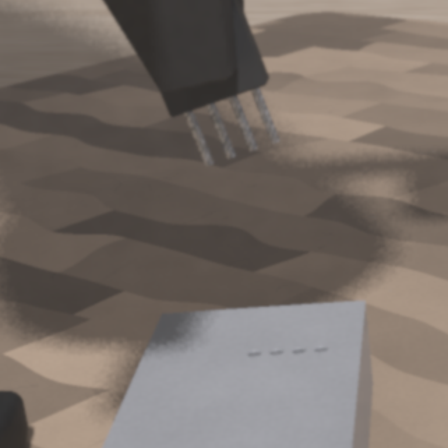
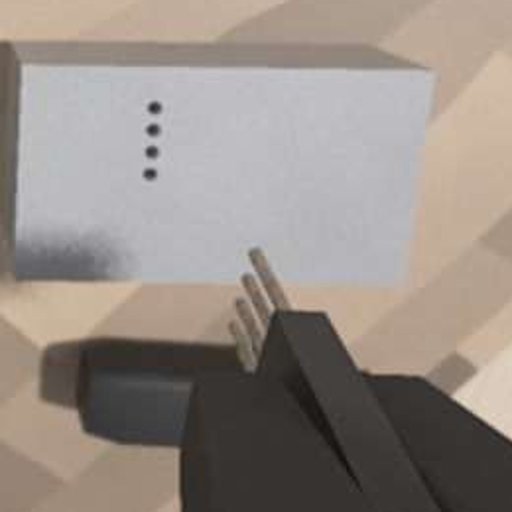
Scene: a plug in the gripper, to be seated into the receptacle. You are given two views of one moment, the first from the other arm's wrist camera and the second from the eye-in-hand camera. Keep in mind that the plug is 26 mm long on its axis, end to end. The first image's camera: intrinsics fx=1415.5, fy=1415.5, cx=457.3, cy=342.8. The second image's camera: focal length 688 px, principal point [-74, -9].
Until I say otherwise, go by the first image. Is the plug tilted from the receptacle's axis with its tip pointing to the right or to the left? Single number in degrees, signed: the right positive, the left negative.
15

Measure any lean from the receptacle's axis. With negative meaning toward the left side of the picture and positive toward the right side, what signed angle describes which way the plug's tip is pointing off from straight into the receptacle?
+15°

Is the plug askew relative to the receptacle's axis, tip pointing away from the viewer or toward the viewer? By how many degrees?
Toward, 4°

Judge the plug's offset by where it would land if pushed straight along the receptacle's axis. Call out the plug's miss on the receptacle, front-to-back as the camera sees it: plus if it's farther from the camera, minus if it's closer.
+1 mm

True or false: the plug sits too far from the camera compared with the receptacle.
True

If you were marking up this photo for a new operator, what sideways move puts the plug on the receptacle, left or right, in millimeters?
Right, 3 mm

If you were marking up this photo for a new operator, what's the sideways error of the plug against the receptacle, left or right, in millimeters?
Left, 3 mm

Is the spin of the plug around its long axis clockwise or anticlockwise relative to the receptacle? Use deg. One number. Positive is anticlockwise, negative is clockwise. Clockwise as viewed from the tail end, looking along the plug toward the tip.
0
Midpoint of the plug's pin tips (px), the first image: [242, 153]
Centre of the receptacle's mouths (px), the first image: [287, 351]
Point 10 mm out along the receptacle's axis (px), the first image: [280, 291]
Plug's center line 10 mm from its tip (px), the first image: [217, 89]
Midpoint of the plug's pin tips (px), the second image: [244, 290]
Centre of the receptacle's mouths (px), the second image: [152, 141]
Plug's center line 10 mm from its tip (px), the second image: [285, 379]
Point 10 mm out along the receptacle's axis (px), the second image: [175, 170]
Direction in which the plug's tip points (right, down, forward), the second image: [0.04, -0.42, 0.91]
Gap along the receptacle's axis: 32 mm
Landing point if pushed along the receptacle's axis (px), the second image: [147, 162]
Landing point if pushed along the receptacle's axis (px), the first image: [267, 351]

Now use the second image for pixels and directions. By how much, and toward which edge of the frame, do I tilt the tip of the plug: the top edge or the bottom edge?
15° toward the bottom edge

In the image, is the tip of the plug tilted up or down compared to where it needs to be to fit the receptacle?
up
